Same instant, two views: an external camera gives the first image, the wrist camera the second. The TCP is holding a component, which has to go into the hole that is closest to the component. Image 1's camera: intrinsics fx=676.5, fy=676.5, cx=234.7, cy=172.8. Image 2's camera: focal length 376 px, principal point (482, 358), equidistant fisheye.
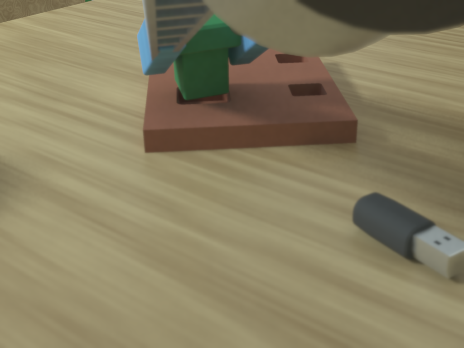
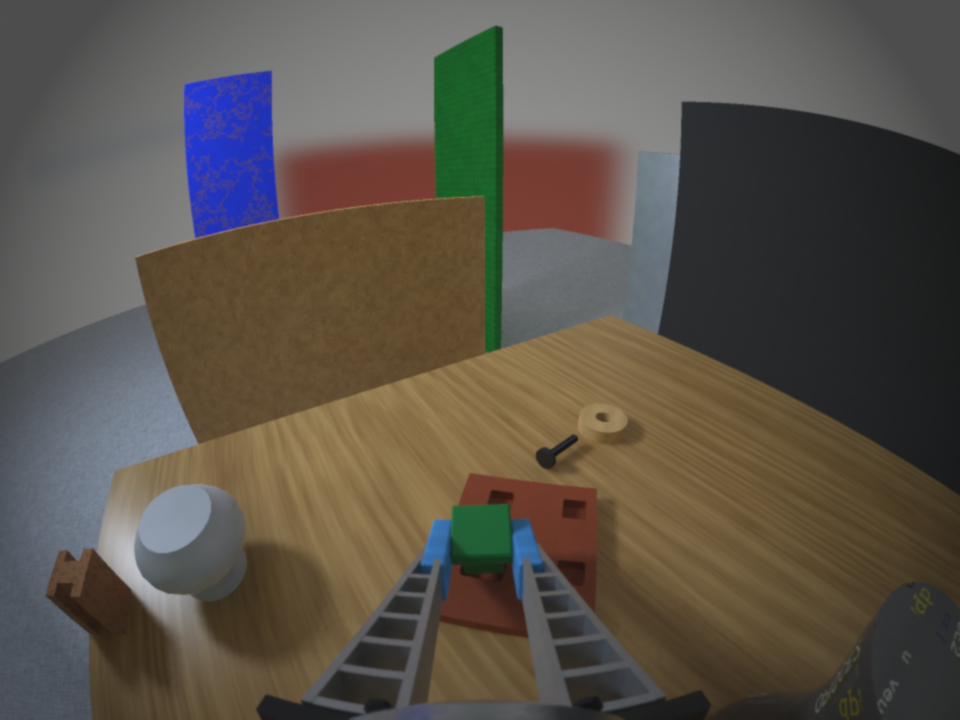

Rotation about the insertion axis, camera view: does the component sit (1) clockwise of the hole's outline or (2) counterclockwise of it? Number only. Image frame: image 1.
2
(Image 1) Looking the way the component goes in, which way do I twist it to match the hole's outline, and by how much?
Clockwise, 13°
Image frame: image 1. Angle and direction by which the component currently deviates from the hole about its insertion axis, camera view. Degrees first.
13° counterclockwise
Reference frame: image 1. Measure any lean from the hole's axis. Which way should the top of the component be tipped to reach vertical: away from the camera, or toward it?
away
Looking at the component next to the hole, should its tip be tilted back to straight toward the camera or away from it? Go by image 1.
Its tip should be tilted back toward the camera.
